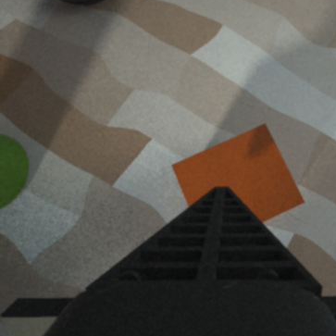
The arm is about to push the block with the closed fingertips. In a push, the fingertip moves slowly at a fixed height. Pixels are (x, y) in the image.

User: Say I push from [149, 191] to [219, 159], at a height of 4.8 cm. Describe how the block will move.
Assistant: It slides, and turns clockwise by about 25° (seen from above).
